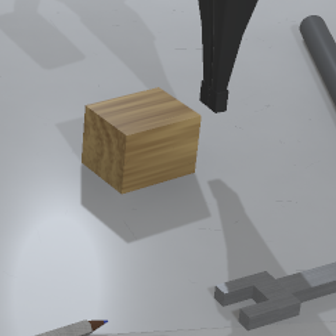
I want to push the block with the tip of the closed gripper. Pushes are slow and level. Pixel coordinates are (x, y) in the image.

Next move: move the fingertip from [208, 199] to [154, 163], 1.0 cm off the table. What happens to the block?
It slides along with almost no turn.

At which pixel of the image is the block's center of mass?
[140, 139]

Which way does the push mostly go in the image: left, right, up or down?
left
